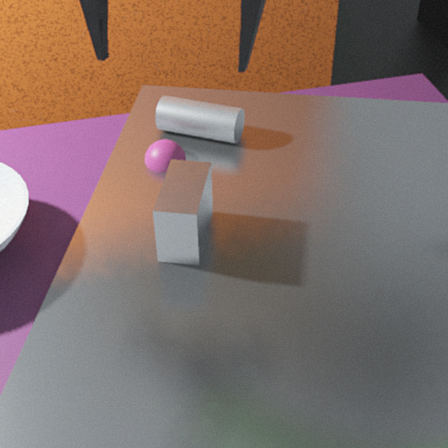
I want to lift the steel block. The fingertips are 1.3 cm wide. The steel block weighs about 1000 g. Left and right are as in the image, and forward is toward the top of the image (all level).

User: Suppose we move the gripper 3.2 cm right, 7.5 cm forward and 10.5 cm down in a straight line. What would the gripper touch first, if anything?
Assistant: Nothing
